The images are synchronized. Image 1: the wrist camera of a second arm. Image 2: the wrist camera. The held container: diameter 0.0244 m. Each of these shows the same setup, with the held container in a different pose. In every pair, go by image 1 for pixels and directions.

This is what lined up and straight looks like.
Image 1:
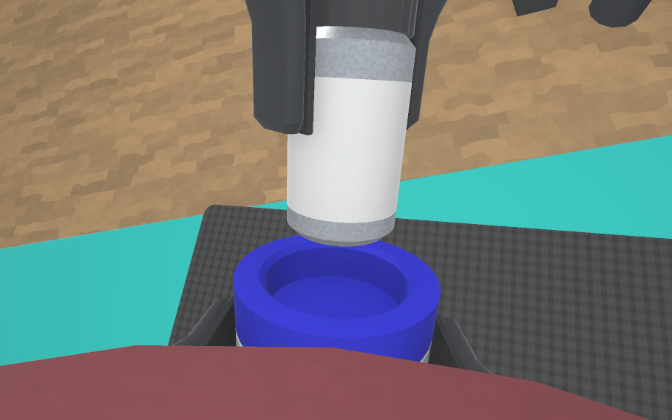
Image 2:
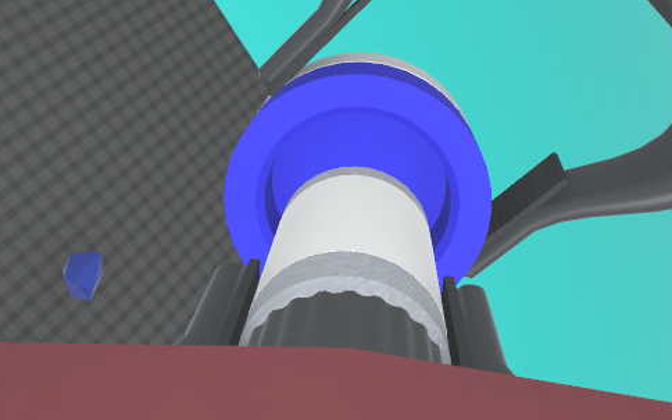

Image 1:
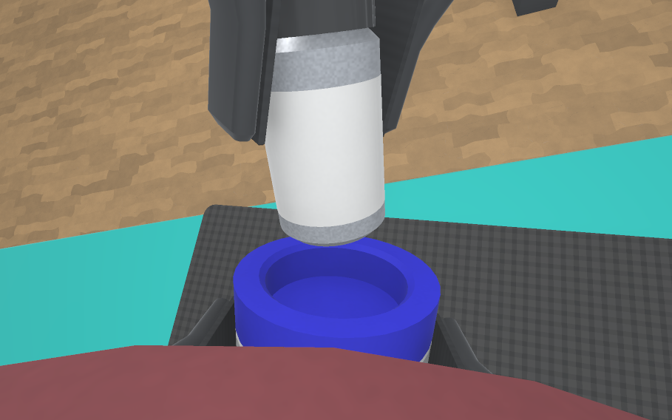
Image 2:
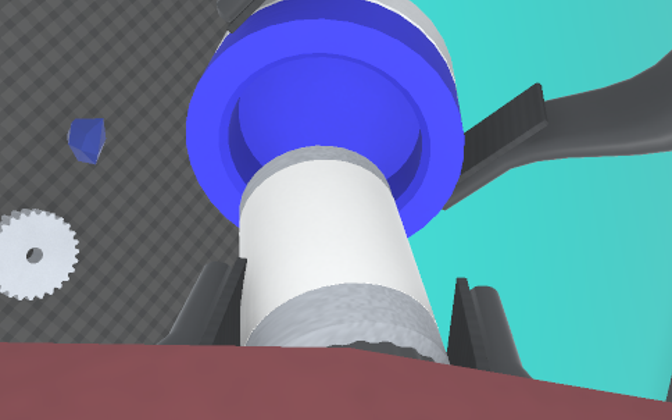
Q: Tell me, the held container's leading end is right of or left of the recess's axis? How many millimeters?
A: Left, 1.6 mm
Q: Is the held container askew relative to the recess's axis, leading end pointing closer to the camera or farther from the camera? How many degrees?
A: Farther, 8.3°
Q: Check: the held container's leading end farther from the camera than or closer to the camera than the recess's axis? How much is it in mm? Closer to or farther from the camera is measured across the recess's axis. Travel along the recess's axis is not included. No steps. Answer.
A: Farther, 2.2 mm
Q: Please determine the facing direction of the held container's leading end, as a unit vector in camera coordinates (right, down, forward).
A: [0.10, 0.87, 0.48]

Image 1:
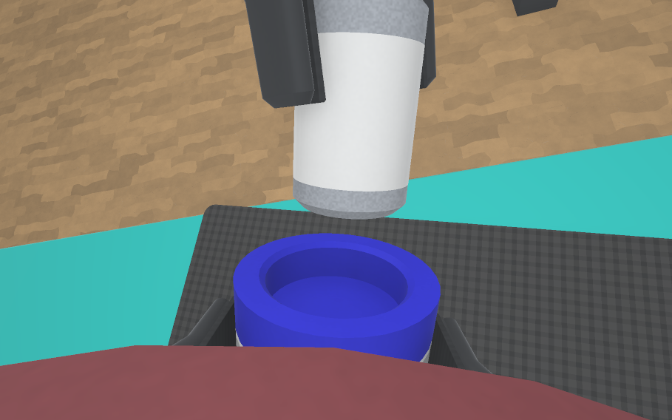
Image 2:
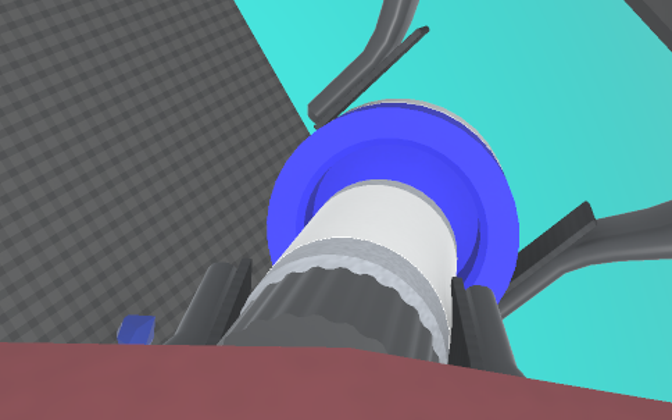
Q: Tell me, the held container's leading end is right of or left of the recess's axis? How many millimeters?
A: Right, 1.6 mm
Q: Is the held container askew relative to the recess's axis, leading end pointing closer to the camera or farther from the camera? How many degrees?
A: Closer, 3.1°
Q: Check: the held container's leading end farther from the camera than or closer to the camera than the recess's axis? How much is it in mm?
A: Closer, 2.0 mm
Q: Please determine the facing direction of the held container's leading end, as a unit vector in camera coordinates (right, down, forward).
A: [-0.05, 0.95, 0.30]

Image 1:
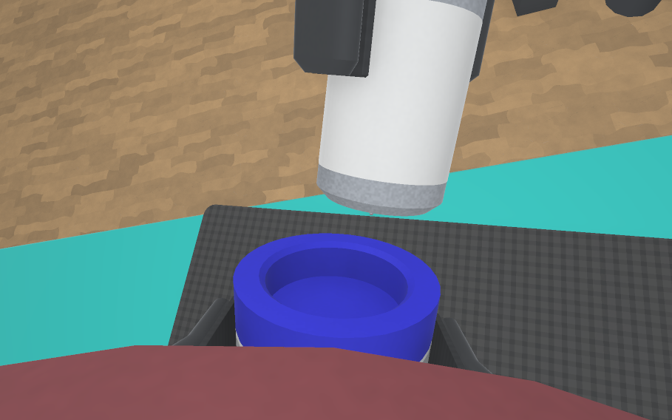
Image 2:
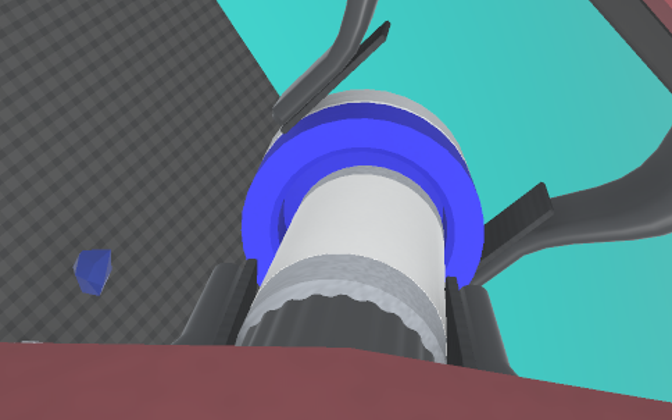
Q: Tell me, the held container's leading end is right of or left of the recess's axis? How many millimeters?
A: Right, 7.3 mm
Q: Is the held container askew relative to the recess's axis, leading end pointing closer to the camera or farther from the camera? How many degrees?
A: Closer, 3.1°
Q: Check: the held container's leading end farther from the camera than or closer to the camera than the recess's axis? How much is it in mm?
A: Closer, 8.8 mm
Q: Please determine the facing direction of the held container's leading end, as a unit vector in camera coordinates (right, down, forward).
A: [-0.12, 0.94, 0.31]

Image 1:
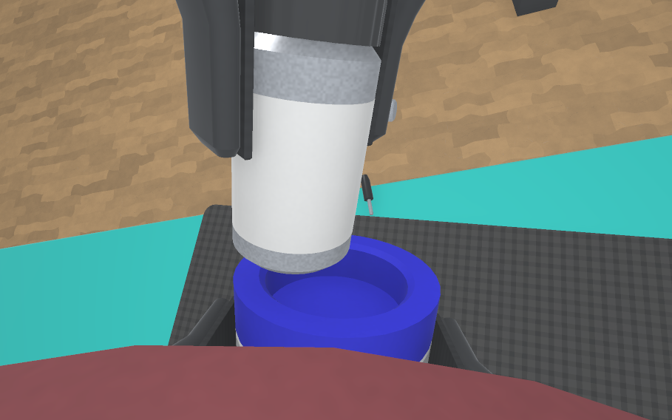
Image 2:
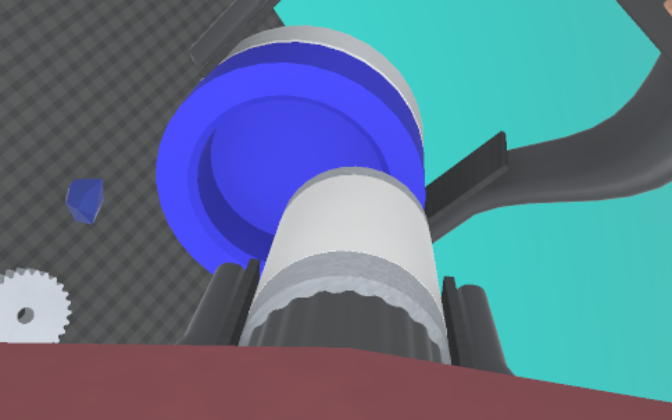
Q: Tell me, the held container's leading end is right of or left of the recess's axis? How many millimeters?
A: Left, 10.5 mm
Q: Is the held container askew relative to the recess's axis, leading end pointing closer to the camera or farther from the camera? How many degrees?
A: Farther, 7.7°
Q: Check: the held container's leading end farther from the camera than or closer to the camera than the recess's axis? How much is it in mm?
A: Closer, 7.0 mm
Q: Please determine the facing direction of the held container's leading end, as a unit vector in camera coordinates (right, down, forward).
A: [-0.12, 0.87, 0.47]

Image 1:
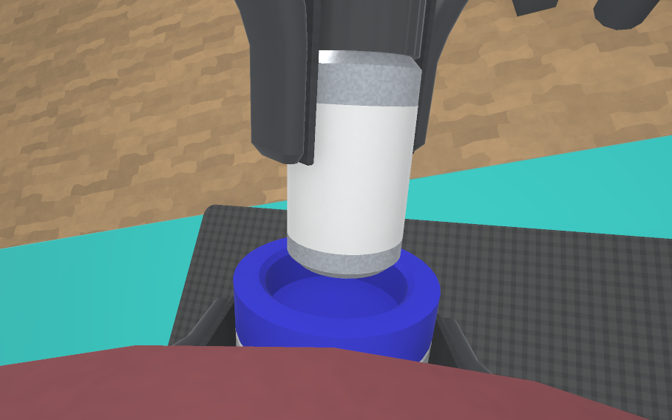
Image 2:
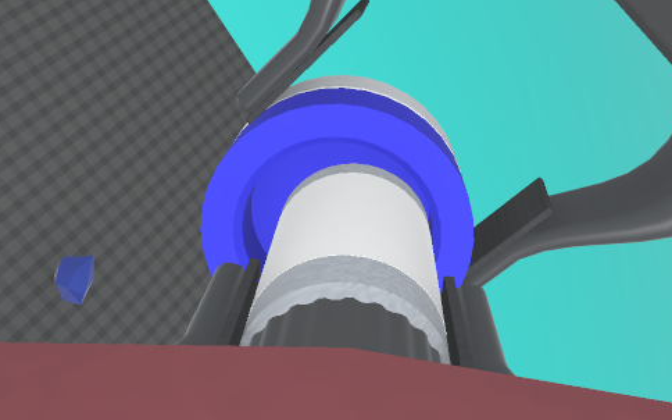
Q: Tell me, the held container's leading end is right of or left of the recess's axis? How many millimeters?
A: Right, 1.2 mm
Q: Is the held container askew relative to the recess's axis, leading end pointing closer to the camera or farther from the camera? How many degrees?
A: Closer, 0.6°
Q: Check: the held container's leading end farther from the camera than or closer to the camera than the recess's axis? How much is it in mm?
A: Closer, 6.0 mm
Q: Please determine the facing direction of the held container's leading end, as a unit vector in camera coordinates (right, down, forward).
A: [-0.04, 0.94, 0.34]
